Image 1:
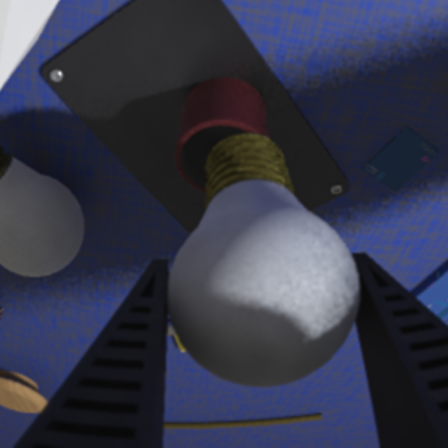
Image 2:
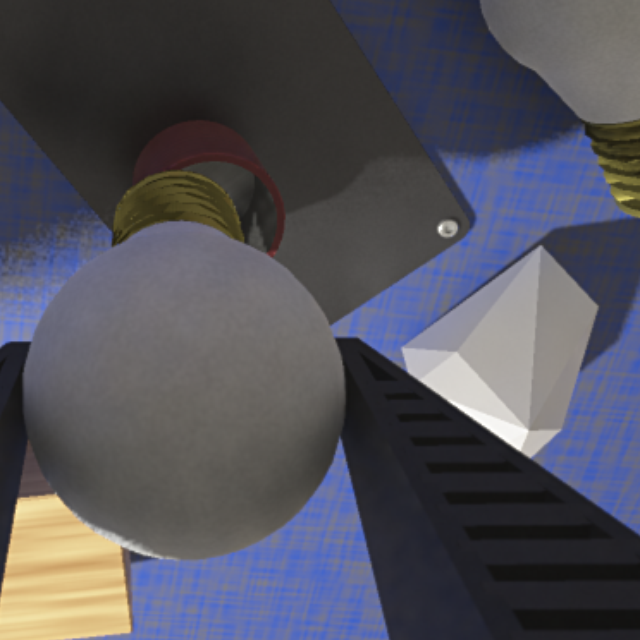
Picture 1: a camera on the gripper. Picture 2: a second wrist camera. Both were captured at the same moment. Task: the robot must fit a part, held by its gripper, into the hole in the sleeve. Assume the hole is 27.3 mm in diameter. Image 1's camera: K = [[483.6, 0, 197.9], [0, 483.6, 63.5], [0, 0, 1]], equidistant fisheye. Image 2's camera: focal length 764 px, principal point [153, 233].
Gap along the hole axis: 1 mm
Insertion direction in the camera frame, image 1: [0.07, -0.44, 0.90]
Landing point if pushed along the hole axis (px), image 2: [176, 223]
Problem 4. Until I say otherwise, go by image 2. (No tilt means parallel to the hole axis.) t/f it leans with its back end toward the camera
false
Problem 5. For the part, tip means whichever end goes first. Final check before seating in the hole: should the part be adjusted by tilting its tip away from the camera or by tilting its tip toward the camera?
It should be adjusted by tilting its tip 2.6° away from the camera.
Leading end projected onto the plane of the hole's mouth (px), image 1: [244, 162]
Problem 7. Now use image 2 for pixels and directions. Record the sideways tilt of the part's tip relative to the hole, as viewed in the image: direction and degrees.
Right, 4.8°
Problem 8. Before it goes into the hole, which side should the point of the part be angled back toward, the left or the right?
It should be angled back toward the left.
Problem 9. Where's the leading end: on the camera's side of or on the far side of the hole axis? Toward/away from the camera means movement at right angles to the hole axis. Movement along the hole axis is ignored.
Camera's side
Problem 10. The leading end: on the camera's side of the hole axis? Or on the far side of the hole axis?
Camera's side
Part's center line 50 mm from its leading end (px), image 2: [182, 371]
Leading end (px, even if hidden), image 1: [244, 165]
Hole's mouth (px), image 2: [211, 225]
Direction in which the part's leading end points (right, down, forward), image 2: [0.01, -0.43, 0.90]
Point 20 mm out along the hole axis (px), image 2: [225, 264]
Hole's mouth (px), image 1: [222, 160]
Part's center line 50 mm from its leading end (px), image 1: [261, 281]
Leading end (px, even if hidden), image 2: [176, 226]
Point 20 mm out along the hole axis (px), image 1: [220, 202]
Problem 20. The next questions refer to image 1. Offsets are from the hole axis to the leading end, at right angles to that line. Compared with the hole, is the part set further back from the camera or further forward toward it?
Further back
